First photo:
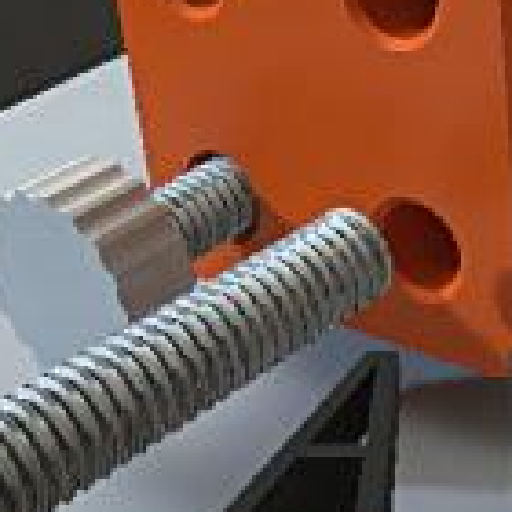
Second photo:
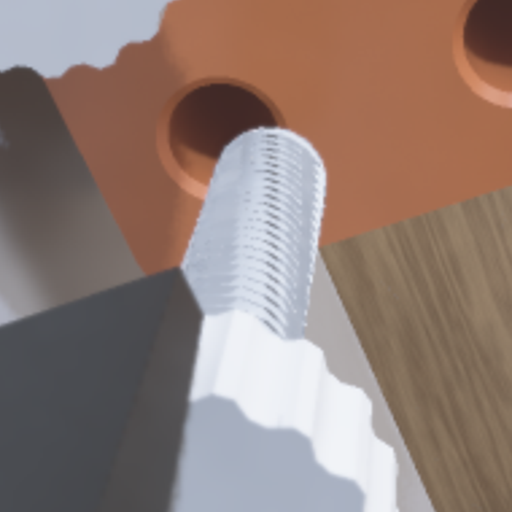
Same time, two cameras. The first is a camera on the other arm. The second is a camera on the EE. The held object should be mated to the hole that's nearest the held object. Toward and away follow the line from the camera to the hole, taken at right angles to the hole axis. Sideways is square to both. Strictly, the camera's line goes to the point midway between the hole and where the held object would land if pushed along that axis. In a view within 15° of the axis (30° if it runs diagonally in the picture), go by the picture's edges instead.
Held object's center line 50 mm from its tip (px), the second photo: (242,297)
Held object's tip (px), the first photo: (358,252)
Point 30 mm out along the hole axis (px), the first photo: (326,317)
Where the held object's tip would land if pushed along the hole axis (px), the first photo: (417,209)
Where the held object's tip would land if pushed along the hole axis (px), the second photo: (277,133)
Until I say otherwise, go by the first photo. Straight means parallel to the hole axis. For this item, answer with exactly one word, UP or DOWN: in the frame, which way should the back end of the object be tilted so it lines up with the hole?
DOWN
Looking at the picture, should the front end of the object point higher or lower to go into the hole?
higher
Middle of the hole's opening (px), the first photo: (415,250)
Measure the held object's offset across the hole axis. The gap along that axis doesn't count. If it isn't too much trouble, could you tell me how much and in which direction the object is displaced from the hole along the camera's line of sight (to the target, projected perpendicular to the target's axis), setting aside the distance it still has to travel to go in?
8.1 mm toward the camera
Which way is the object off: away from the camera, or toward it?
toward
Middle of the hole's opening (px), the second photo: (223,142)
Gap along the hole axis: 0.0205 m
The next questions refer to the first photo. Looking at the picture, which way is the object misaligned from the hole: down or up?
Up
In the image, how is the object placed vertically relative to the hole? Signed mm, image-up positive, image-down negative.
+6.7 mm
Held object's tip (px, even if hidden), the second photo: (271,180)
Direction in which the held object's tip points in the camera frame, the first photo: [0.65, -0.30, 0.70]
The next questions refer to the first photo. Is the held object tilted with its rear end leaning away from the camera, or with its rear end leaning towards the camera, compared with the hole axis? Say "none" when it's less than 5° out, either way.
none
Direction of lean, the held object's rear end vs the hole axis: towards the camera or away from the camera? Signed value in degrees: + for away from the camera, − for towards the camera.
3.9
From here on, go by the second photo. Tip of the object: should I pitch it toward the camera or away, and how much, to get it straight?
Toward, 4.3°
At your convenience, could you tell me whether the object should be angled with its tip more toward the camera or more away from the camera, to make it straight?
Toward
